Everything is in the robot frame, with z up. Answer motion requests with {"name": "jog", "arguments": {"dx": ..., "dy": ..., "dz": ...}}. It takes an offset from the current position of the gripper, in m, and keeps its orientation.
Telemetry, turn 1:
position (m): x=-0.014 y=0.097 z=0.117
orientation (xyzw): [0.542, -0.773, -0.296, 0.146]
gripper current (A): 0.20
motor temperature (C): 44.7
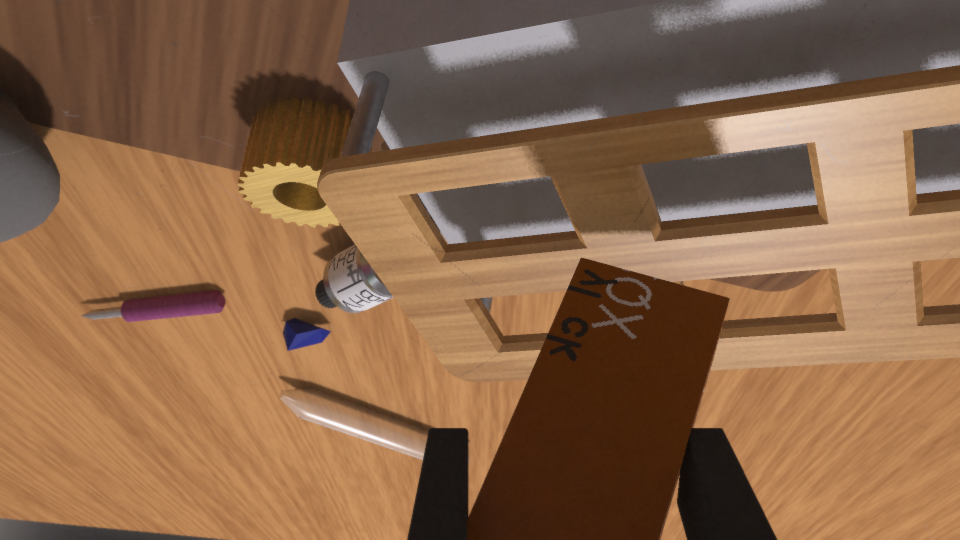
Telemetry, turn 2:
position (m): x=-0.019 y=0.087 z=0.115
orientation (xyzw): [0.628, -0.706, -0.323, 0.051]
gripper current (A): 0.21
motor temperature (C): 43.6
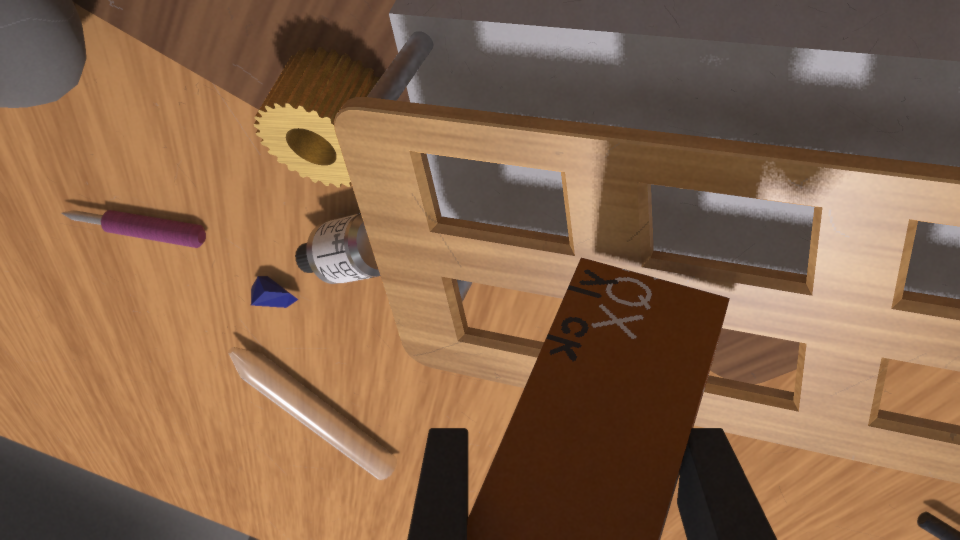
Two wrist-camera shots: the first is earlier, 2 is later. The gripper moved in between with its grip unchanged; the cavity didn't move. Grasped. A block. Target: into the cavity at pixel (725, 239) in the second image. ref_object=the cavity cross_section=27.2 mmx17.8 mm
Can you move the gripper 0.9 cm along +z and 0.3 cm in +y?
{"name": "jog", "arguments": {"dx": 0.000, "dy": 0.003, "dz": 0.009}}

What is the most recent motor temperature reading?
43.6 C

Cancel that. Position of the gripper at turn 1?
x=-0.014 y=0.097 z=0.117
